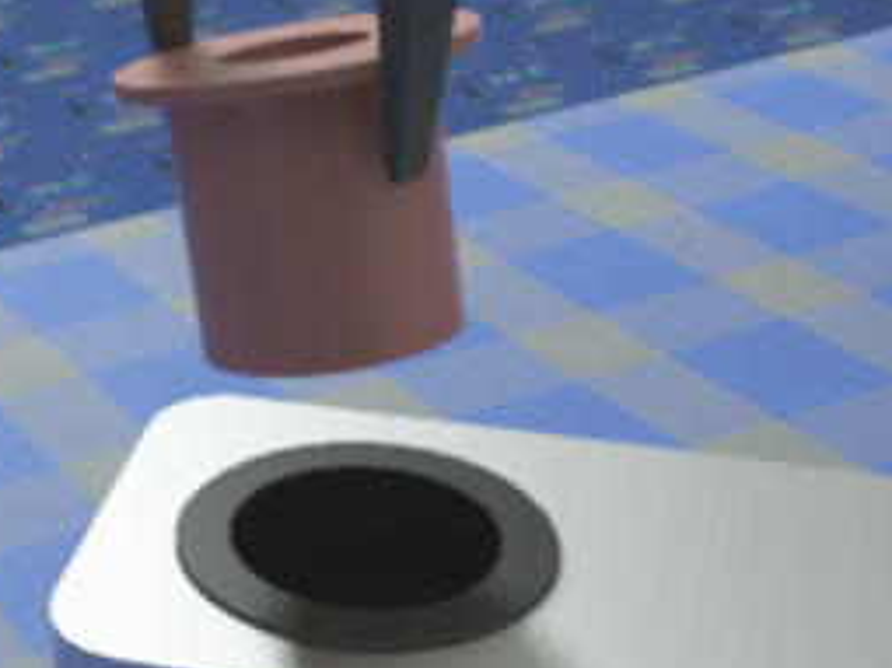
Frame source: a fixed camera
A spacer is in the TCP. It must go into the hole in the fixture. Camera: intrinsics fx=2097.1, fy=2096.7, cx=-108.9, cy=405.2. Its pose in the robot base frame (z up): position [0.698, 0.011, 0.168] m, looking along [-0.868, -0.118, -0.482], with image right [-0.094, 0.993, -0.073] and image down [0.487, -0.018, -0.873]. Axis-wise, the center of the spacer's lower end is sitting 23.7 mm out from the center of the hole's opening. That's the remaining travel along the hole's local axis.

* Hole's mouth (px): [363, 533]

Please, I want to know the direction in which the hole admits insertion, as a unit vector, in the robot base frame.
[0.00, 0.00, -1.00]

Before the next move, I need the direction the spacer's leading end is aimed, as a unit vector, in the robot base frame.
[0.21, 0.14, -0.97]

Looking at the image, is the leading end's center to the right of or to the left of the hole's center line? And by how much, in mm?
Left, 4.3 mm

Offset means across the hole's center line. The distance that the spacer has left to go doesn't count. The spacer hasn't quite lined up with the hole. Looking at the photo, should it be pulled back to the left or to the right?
It should be pulled back to the right.

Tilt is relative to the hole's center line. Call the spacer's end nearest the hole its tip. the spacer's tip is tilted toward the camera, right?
yes

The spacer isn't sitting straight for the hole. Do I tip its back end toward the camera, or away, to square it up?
Toward

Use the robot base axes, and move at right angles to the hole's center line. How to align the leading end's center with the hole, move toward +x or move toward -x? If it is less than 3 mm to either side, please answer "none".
+x
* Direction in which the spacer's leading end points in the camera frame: [0.19, 0.95, 0.26]
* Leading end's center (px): [332, 337]

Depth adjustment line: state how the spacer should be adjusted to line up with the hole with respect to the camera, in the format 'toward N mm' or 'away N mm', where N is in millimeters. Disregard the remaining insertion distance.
toward 3.4 mm

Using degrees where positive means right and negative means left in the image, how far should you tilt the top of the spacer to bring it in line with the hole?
9°
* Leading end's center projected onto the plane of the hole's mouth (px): [326, 516]

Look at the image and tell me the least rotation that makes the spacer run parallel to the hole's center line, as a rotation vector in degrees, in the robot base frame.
[-8, 12, 0]
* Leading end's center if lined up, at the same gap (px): [371, 352]
